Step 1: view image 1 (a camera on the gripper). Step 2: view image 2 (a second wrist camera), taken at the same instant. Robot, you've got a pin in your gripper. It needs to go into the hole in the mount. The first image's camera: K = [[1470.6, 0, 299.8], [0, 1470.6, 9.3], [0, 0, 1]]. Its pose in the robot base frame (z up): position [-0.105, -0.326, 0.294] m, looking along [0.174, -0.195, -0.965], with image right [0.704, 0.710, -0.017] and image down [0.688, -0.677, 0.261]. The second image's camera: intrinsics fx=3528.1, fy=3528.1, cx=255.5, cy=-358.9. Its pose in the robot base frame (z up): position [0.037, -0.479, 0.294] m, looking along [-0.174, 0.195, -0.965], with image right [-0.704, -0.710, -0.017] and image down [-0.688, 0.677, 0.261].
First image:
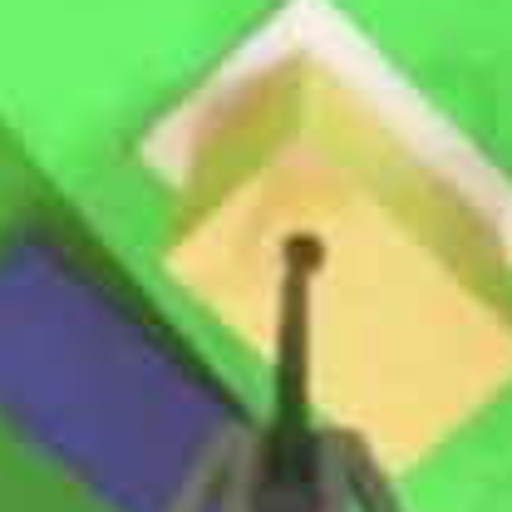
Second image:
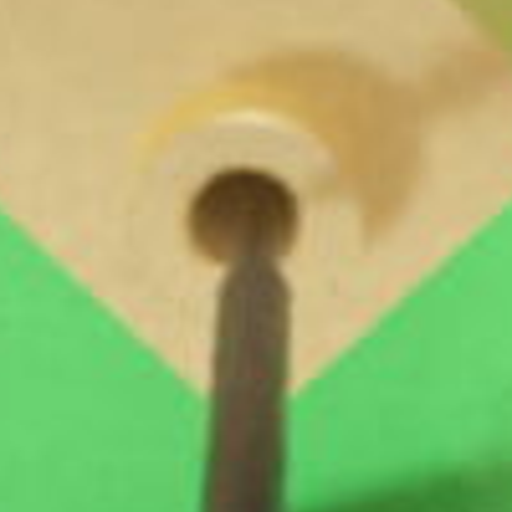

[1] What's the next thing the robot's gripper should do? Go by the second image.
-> It's lined up and straight, so push it straight in.
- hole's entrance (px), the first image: (301, 254)
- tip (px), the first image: (295, 264)
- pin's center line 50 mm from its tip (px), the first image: (290, 426)
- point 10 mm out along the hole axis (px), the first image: (300, 281)
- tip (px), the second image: (257, 246)
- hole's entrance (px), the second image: (244, 224)
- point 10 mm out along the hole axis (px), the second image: (241, 286)
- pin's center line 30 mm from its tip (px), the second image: (245, 455)
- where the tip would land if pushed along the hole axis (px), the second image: (258, 223)
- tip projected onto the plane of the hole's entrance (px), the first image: (296, 254)
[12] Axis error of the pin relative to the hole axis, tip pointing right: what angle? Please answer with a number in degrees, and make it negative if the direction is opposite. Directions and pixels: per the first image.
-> 0
